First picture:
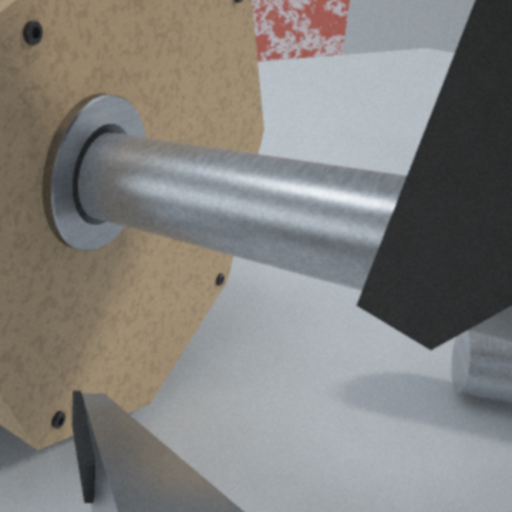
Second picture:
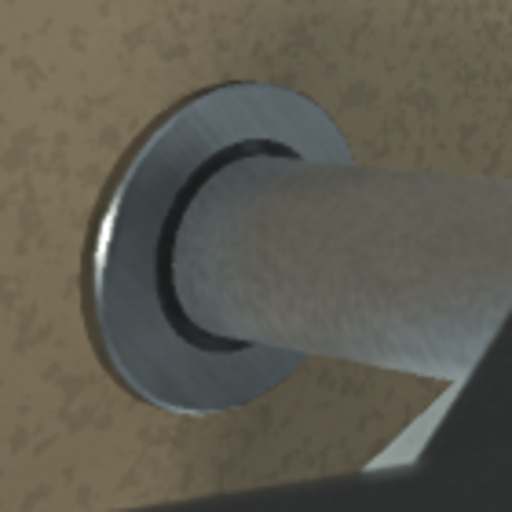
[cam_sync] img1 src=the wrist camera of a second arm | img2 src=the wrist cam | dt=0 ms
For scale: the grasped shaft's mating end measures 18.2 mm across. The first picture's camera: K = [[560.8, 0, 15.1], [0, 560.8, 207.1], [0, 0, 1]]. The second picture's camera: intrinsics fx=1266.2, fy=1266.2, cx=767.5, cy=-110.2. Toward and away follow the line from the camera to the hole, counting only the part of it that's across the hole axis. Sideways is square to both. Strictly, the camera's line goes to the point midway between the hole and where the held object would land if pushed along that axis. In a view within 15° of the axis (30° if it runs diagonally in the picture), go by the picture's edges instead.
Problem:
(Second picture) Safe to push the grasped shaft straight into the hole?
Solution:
Yes. It's lined up and straight, so push it straight in.
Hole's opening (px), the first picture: (104, 175)
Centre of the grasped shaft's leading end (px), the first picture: (105, 176)
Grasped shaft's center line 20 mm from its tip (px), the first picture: (193, 194)
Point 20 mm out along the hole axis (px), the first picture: (192, 193)
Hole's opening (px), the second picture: (246, 244)
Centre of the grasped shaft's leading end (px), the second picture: (249, 244)
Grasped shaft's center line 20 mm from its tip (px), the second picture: (394, 265)
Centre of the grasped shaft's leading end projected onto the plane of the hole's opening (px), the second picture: (247, 244)
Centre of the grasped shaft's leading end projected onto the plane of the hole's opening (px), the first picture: (104, 175)
